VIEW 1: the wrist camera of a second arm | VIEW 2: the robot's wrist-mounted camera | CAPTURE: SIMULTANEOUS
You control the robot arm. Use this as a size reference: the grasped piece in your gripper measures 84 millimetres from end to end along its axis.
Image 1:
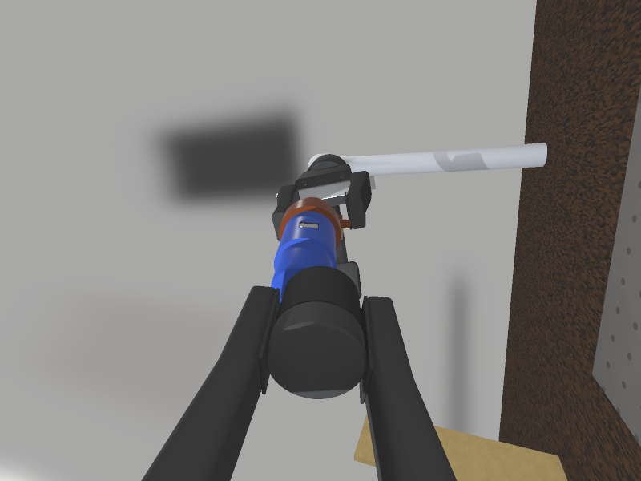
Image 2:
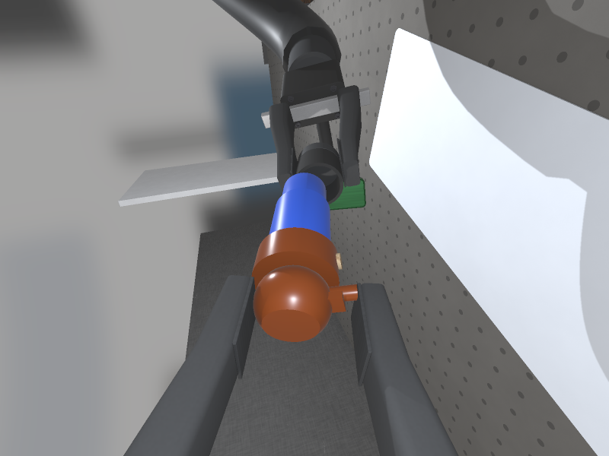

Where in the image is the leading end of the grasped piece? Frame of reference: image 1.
(301, 292)

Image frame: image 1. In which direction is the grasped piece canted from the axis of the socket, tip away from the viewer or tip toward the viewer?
away

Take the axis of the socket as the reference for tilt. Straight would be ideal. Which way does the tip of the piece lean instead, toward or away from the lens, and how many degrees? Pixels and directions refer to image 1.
Away from the lens, 2°

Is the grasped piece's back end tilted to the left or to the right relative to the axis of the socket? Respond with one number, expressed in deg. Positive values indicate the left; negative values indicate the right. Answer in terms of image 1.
+1

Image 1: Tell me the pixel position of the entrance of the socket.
(321, 299)

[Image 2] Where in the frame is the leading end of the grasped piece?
(304, 190)

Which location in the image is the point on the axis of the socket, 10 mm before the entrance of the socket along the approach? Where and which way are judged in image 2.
(318, 194)

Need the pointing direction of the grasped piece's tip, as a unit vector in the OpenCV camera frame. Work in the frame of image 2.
[0.06, -0.64, 0.77]

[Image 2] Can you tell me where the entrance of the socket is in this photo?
(318, 185)

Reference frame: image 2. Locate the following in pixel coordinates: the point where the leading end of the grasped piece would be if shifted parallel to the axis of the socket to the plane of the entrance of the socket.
(305, 187)

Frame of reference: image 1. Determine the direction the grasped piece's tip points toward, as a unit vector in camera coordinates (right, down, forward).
[-0.03, 0.43, -0.90]

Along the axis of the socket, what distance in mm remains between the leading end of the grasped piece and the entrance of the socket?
3.6 mm

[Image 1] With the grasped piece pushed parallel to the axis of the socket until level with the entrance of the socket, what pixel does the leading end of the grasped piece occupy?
(299, 298)

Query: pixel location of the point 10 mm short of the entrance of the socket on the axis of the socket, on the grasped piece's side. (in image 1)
(322, 284)

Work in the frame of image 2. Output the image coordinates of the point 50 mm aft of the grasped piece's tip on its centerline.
(298, 253)

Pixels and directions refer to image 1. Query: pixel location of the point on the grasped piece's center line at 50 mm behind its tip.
(309, 237)

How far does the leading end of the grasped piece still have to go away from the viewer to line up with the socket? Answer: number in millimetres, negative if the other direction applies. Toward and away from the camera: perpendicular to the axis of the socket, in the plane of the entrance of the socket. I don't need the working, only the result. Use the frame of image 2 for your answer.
-1.6

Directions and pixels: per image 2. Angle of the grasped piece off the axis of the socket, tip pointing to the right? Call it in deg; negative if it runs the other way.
+1
